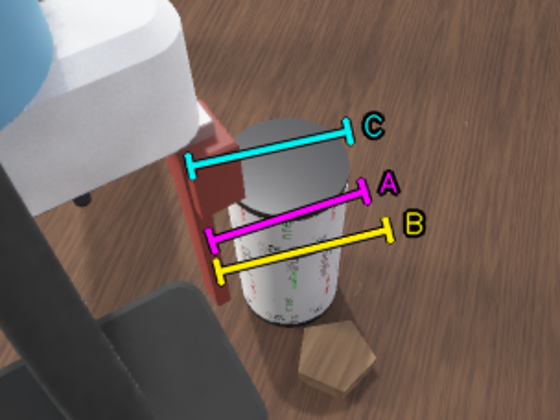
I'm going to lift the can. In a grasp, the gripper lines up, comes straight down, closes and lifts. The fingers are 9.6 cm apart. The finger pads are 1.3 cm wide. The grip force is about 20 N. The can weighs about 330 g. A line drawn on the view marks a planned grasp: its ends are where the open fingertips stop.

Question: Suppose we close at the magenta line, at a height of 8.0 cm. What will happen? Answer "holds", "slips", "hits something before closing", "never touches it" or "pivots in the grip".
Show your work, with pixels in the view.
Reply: Open fingertips: (211, 241) and (364, 191)
Way in: clear.
The fingers overlap it by 4.2 cm from their tips.
Width at the pads: 6.5 cm
Once gripped, the pads press on it head-on.
Weight: about 330 g
Center of mass: (288, 235), 0.0 cm horizontally from the middle of where it's gripped
The pads can hold that.
Answer: holds
